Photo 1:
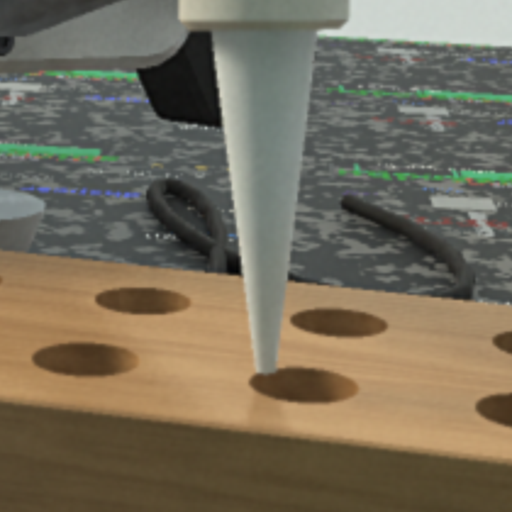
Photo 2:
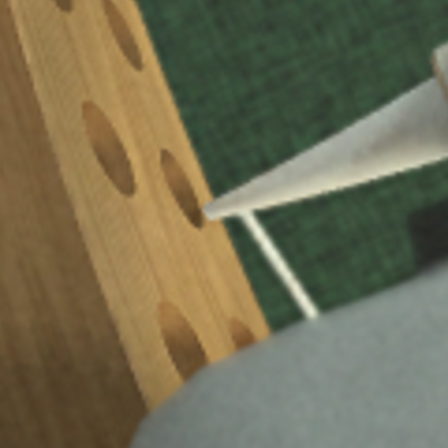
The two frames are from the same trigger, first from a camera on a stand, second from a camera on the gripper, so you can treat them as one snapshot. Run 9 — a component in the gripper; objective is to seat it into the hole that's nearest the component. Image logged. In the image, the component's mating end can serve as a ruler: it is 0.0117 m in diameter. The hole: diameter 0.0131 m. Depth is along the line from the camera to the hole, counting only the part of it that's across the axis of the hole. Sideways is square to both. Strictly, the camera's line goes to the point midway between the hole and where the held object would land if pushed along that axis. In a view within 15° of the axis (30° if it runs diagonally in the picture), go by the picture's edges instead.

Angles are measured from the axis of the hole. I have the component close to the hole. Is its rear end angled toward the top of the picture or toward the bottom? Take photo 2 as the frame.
Bottom

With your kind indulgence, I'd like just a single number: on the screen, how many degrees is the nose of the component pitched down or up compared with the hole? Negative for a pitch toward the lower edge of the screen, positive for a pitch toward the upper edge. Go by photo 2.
+3°

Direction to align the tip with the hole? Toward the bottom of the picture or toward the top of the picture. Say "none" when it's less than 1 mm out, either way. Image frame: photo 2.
Up

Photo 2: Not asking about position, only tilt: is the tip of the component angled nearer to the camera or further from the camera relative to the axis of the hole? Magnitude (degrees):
6 degrees further

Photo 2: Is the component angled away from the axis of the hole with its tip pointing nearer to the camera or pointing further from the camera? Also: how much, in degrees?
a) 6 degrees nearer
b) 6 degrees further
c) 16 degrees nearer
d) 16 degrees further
b
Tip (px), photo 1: (265, 371)
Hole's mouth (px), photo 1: (304, 384)
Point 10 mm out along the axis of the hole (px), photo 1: (309, 302)
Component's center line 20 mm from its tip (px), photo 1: (265, 197)
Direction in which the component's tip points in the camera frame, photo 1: [0.01, 0.94, 0.34]
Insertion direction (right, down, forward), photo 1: [-0.05, 0.90, 0.44]
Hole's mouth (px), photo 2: (181, 188)
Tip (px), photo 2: (207, 212)
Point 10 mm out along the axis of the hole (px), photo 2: (245, 161)
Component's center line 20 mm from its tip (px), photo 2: (336, 163)
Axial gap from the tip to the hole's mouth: 1.7 mm
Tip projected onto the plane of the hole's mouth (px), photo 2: (196, 217)
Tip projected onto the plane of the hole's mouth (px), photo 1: (265, 385)

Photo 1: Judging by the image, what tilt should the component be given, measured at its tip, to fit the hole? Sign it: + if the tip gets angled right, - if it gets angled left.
-4°

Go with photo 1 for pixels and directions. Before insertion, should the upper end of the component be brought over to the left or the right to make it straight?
right

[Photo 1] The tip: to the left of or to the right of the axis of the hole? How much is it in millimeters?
4.6 mm left

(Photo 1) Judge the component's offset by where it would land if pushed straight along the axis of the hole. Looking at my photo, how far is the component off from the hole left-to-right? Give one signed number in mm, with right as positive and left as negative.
-4.6 mm

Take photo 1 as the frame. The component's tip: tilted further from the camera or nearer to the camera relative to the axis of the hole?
Nearer
